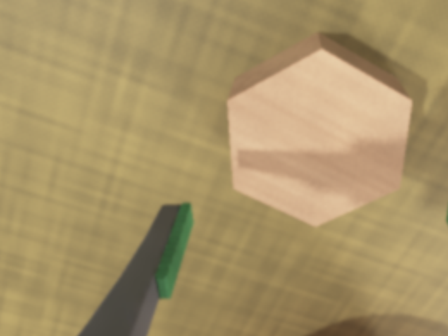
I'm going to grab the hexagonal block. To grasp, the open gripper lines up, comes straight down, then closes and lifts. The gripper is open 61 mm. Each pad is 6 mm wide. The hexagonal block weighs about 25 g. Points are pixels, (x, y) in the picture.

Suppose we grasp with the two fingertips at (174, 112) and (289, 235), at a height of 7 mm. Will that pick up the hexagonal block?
No.
